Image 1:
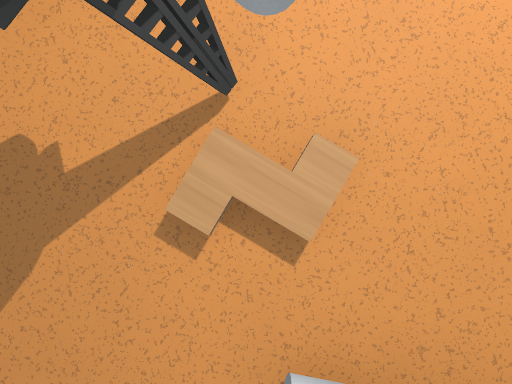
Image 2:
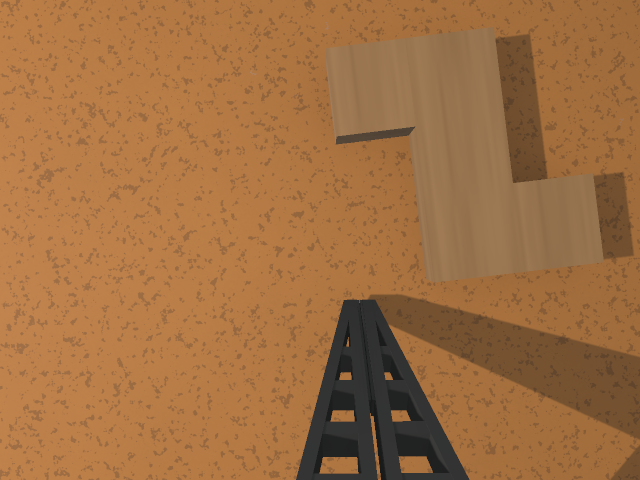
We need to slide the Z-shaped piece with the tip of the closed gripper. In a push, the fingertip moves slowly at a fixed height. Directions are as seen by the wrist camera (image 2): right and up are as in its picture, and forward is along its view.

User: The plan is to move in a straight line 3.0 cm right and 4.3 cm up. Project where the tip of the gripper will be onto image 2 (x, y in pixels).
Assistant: (457, 166)

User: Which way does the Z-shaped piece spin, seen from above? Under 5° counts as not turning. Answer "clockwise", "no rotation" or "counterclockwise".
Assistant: counterclockwise

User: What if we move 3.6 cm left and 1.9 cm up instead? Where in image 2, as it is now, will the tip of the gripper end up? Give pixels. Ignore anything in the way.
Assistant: (242, 245)
